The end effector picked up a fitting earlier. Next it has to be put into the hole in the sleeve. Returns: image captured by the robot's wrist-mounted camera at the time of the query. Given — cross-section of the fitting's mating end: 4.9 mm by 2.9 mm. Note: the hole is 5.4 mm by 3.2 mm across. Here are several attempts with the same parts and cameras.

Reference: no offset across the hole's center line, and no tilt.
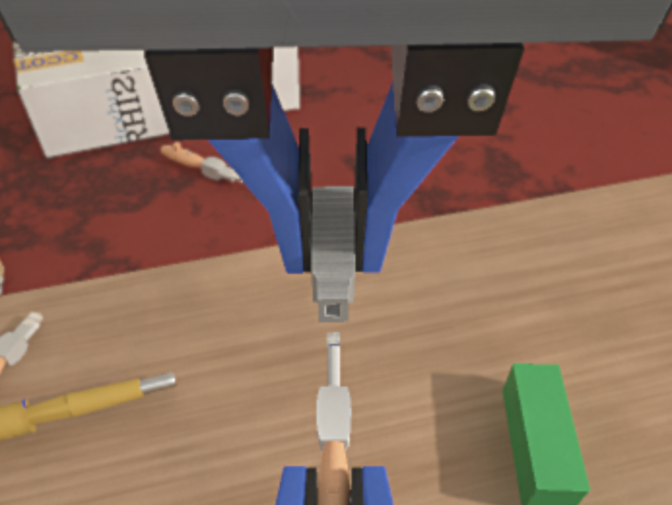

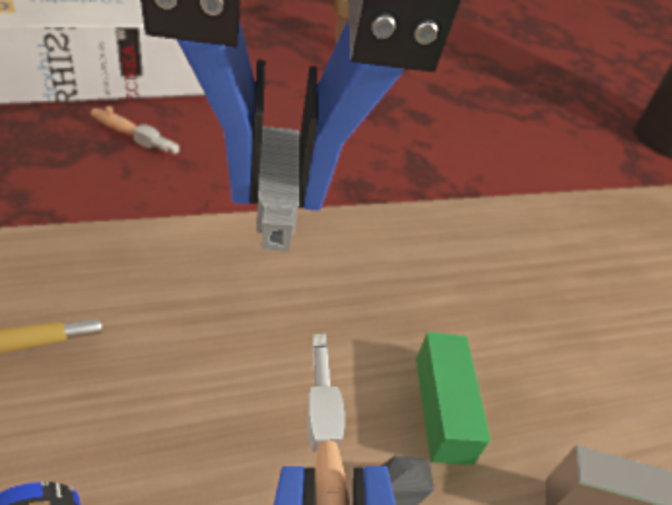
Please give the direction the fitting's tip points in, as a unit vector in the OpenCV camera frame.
[-0.07, -0.90, 0.43]

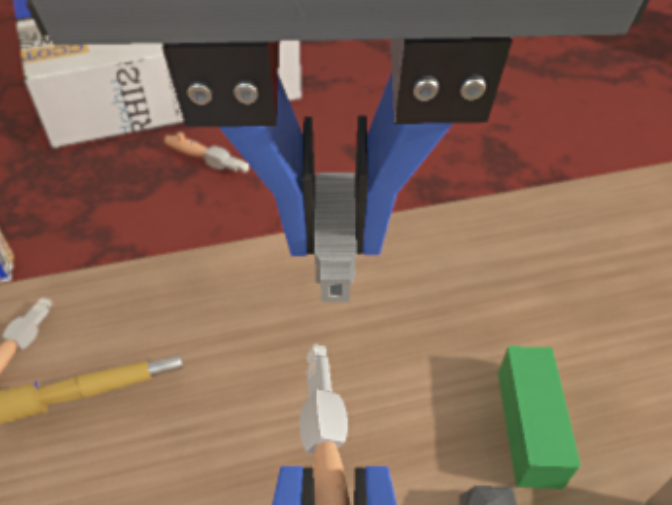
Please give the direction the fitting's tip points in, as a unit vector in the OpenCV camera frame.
[-0.09, -0.83, 0.55]

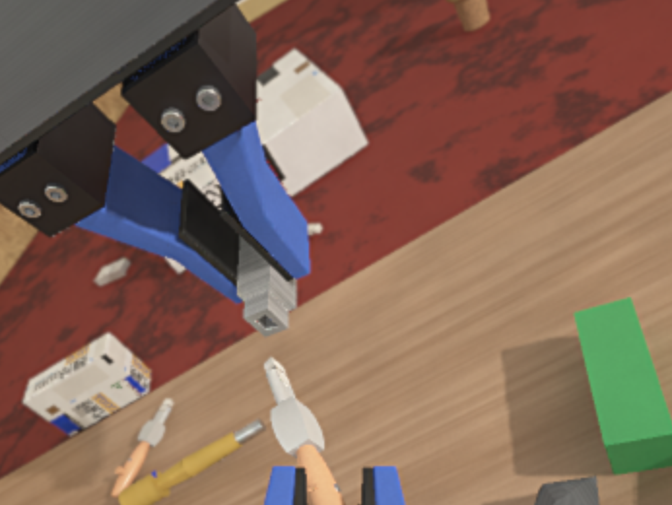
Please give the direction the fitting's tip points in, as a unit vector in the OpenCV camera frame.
[-0.32, -0.74, 0.59]

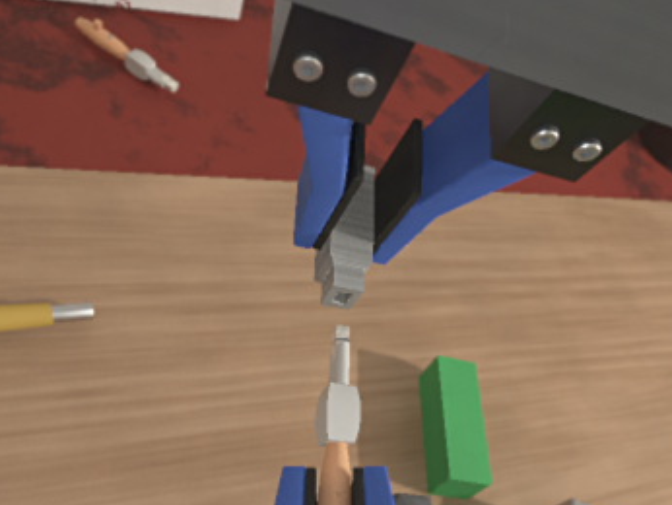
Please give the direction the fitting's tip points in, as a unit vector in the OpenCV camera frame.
[0.04, -0.95, 0.32]

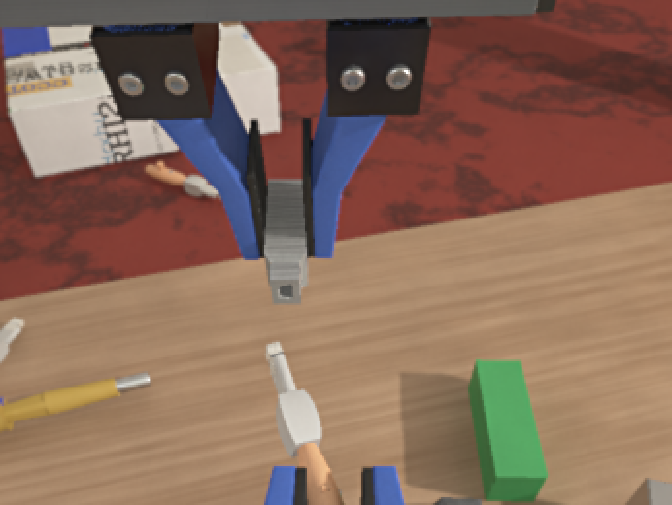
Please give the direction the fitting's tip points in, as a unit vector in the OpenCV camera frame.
[-0.31, -0.84, 0.44]

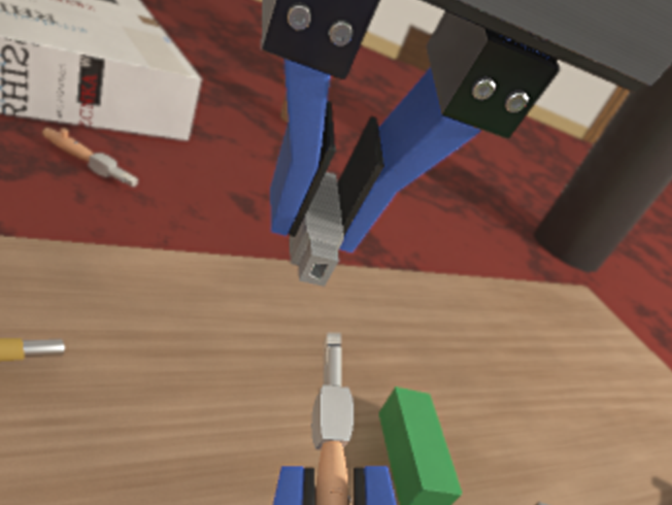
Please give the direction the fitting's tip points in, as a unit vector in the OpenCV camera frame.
[0.01, -0.91, 0.42]
